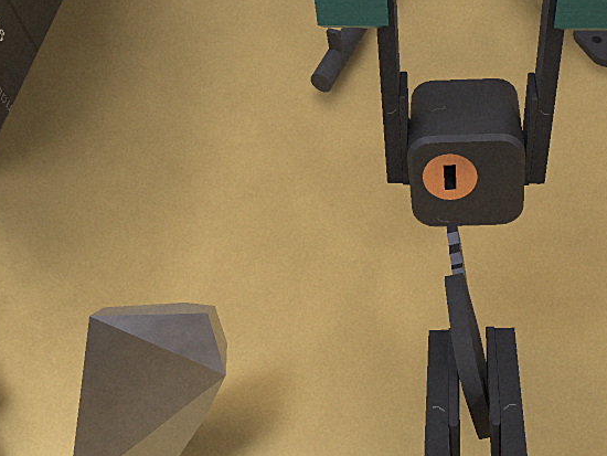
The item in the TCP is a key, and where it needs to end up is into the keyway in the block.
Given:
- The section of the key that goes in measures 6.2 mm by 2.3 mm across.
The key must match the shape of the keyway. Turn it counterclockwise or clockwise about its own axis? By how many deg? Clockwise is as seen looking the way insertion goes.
Clockwise, 9°
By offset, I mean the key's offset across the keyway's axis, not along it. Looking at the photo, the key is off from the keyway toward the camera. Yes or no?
No
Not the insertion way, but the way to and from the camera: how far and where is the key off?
5 mm too far from the camera
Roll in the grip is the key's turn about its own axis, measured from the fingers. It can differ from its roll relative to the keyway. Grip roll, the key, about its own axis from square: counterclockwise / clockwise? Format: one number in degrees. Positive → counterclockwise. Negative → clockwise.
+9
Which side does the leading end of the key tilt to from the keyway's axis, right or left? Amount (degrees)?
Left, 5°
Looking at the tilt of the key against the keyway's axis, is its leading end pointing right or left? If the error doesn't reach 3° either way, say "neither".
Left
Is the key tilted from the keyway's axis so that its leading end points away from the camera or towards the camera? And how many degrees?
Towards, 2°
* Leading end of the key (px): (451, 225)
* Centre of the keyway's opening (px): (450, 177)
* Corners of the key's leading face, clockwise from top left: (445, 223), (456, 221), (457, 227), (447, 229)
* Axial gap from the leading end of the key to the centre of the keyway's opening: 12 mm
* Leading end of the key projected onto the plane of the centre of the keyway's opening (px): (451, 194)
